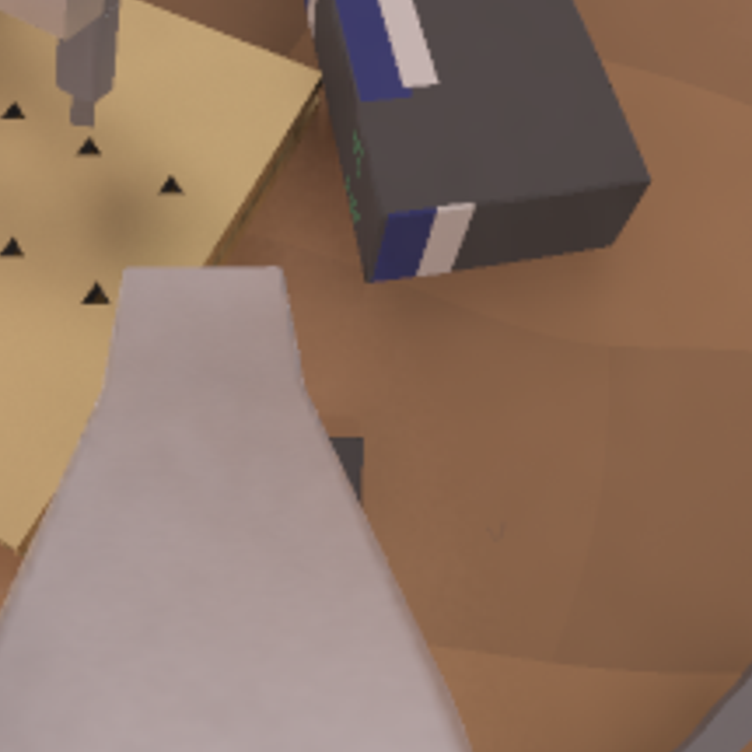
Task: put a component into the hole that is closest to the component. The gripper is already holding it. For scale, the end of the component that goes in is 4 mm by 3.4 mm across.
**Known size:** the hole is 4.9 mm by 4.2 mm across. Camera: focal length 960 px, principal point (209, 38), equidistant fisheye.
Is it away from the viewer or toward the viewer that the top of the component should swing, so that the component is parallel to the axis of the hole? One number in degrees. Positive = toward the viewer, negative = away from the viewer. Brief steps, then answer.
Leading end at (82, 122)
10 mm back along its center line: (85, 72)
If it were straight, that would be at (74, 84)
The difference has a component of 10.9 px away from the viewer
At about 4.84 px/mm, that's 10.9 / 4.84 = 2.3 mm
Its top leans asin(2.3 / 10) = 13° that way, so its leading end points toward the viewer
Answer: 13

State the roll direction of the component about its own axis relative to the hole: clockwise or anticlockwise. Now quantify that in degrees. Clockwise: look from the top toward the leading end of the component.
Hard to tell from this view: somewhere between 36° clockwise and 9° anticlockwise. A closer look or another angle would help.

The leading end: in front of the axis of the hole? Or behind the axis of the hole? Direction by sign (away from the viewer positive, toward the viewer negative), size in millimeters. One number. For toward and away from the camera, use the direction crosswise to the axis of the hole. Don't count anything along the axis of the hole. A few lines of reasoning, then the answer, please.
Leading end at (82, 122), hole at (88, 148)
Gap along the axis ≈ 12.3 mm
Pushed straight in, it lands at (92, 163)
Its miss has a component of 15.2 px toward the viewer
Scale that way ≈ 4.61 px/mm
Offset = 15.2 / 4.61 = 3.3 mm
Answer: -3.3

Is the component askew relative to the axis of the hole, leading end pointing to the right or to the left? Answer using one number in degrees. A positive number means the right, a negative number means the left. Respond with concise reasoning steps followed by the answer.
Leading end at (82, 122)
10 mm back along its center line: (85, 72)
If it were straight, that would be at (74, 84)
The difference has a component of 12.9 px to the right
At about 6.29 px/mm, that's 12.9 / 6.29 = 2.1 mm
Its top leans asin(2.1 / 10) = 12° that way, so its leading end points to the left
Answer: -12
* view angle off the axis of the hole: 36°
